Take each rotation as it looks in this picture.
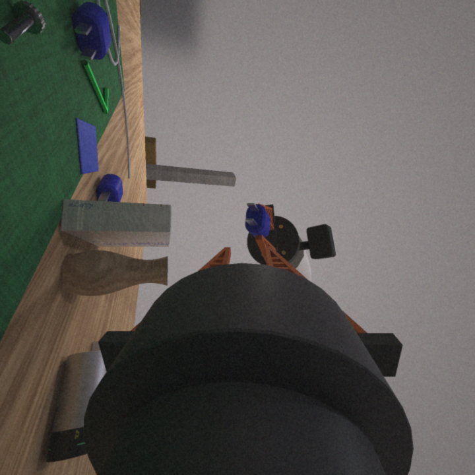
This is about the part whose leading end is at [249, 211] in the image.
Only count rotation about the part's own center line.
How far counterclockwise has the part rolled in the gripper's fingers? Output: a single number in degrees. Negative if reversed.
-9
